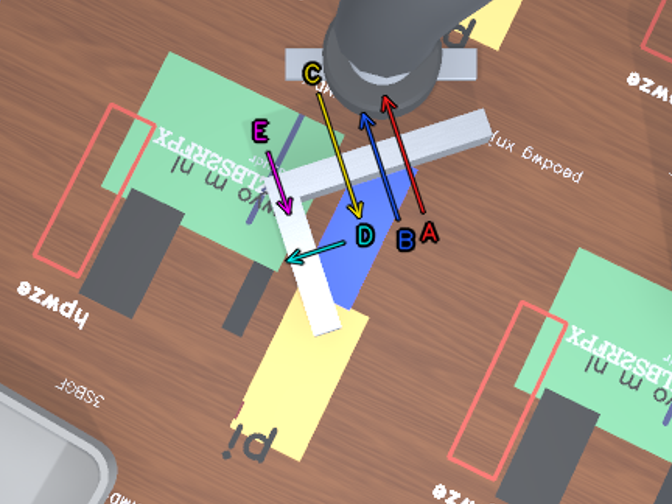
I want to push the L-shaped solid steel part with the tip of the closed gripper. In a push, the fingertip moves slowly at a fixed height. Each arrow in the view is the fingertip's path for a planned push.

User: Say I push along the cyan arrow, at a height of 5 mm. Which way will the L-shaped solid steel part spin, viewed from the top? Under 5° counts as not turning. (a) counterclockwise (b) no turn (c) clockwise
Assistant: c
